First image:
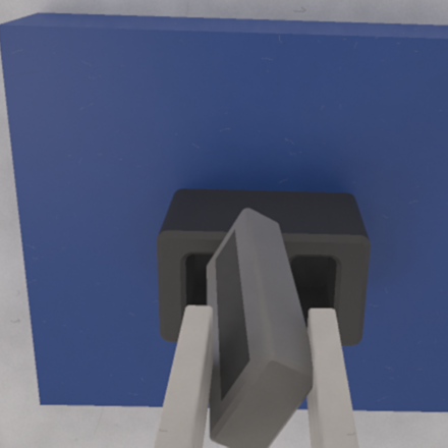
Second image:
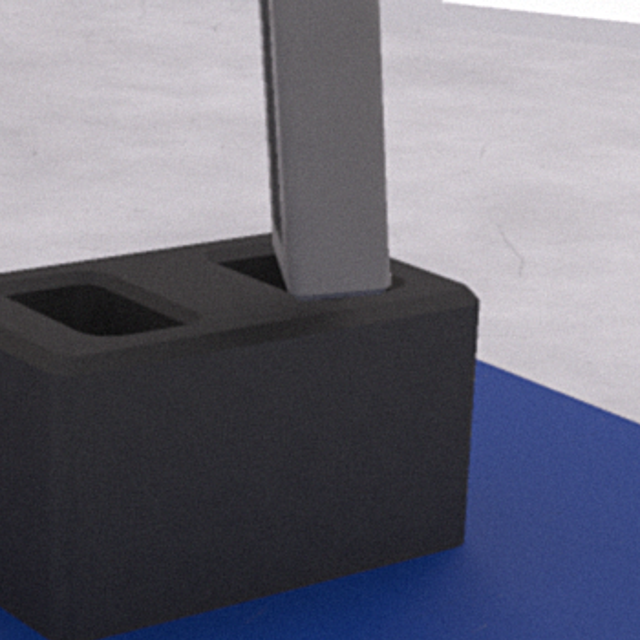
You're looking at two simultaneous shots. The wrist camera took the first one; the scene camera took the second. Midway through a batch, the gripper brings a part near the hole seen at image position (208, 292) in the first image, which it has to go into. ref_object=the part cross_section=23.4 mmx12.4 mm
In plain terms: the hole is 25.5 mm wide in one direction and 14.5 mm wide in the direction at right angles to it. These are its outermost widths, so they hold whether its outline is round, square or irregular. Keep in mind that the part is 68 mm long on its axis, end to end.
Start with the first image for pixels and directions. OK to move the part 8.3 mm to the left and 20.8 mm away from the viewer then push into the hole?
Not yet. Tilt the part's back end 6° to the left, pivoting on its tip. Roll it 30° anticlockwise, as seen from its back end. Then make that move, and push it straight in.

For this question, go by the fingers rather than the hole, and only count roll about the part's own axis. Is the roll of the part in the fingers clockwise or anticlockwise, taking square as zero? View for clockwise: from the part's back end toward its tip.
clockwise
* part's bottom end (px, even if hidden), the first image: [242, 245]
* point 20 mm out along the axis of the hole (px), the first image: [201, 330]
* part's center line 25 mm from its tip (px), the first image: [248, 290]
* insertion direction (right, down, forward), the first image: [-0.01, -0.32, 0.95]
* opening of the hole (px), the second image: [303, 268]
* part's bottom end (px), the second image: [330, 270]
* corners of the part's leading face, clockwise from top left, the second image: [280, 247], [359, 241], [383, 294], [298, 301]
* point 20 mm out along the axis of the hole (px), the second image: [308, 120]
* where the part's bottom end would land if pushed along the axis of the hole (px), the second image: [328, 315]
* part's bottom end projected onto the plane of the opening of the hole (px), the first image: [243, 236]

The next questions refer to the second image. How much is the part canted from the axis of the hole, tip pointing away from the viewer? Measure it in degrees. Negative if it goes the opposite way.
3

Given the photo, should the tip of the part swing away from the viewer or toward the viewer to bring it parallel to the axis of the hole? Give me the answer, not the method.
toward

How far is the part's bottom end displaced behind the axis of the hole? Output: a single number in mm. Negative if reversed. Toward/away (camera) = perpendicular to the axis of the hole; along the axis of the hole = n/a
-22.1

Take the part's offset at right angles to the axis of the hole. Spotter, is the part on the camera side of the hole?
Yes
